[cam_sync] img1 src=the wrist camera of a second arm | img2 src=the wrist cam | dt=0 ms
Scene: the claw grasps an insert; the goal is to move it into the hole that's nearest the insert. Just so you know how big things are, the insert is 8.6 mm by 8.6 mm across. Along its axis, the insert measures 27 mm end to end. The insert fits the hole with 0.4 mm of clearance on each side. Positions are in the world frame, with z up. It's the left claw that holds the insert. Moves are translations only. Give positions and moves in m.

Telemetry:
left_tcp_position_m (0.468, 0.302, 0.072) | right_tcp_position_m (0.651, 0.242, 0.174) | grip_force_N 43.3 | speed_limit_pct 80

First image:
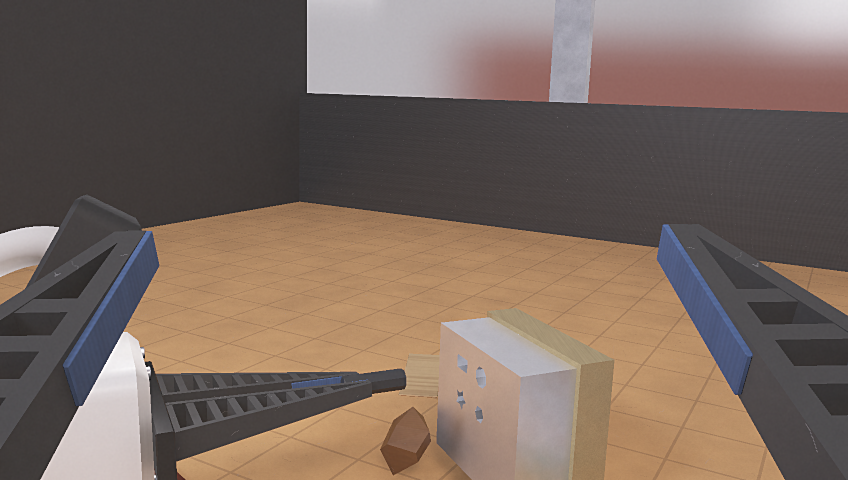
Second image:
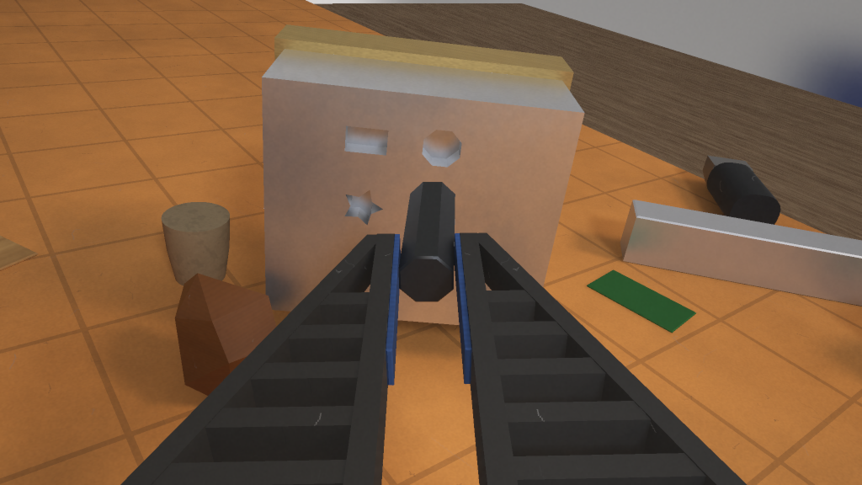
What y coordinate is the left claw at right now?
0.302
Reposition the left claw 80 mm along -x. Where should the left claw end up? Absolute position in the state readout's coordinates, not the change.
(0.388, 0.302, 0.072)
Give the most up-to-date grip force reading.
43.3 N
